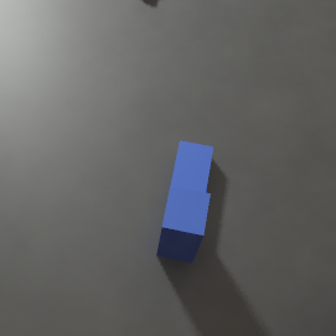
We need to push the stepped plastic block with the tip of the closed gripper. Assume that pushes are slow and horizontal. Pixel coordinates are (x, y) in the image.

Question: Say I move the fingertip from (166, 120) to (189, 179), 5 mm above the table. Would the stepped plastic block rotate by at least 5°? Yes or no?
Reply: Yes
